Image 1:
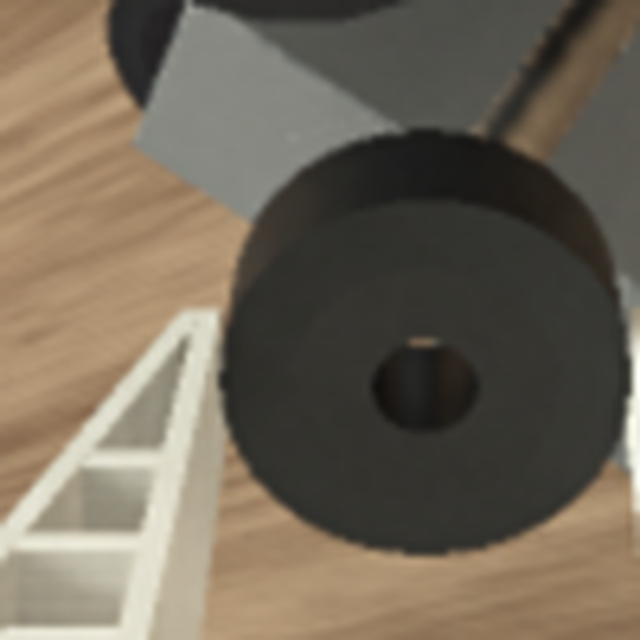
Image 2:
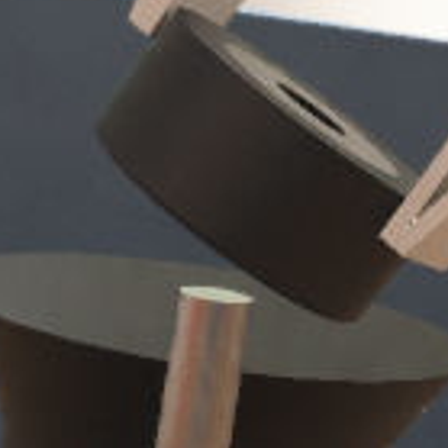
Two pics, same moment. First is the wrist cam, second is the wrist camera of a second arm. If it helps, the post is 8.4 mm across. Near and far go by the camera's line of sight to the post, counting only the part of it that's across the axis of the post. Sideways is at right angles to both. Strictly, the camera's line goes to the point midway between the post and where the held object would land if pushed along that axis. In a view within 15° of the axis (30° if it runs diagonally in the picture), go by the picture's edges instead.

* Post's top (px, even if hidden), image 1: (452, 233)
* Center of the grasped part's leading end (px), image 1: (424, 302)
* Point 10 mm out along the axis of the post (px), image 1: (409, 295)
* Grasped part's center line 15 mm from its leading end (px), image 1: (425, 382)
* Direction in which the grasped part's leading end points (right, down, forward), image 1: [0.01, -0.51, 0.86]
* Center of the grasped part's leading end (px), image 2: (224, 223)
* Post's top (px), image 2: (216, 294)
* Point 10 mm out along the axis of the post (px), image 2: (230, 208)
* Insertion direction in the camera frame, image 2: [-0.14, 0.96, 0.23]
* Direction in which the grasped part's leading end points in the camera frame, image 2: [-0.59, 0.77, 0.25]
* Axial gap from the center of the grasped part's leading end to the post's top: 8.5 mm
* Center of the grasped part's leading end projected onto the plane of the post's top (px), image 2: (212, 297)
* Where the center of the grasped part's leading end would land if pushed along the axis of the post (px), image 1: (460, 250)
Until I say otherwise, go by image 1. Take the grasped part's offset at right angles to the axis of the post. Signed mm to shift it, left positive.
1.6 mm
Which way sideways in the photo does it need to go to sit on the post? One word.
left
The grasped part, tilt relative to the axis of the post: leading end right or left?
Left
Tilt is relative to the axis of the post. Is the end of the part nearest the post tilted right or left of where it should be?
left
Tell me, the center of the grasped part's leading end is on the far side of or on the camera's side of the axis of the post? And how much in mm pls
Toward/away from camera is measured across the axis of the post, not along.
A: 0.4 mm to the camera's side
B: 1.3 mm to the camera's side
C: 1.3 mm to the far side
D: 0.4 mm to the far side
C
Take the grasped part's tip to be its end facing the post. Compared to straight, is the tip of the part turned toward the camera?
No
